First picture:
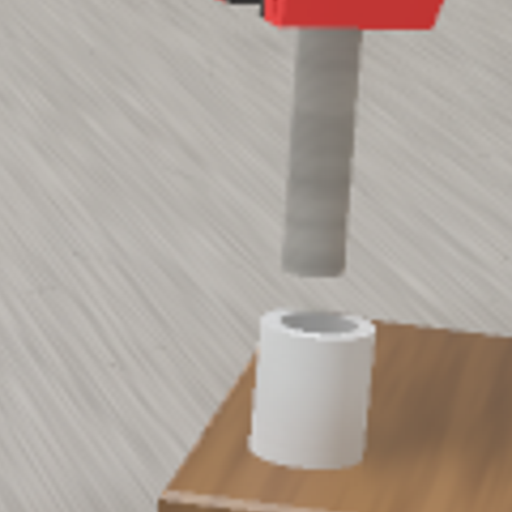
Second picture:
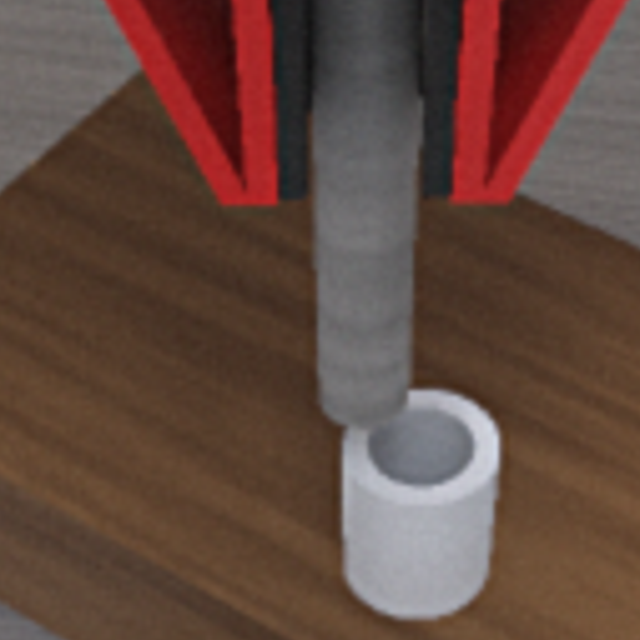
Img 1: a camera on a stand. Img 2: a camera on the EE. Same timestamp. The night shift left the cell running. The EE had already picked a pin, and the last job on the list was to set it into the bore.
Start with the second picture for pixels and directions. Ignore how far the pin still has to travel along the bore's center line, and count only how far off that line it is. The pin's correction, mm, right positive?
4 mm
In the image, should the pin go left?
No
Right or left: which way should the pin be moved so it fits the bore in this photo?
right
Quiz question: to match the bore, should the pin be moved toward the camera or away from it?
Toward it
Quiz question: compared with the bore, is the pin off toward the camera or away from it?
Away from it
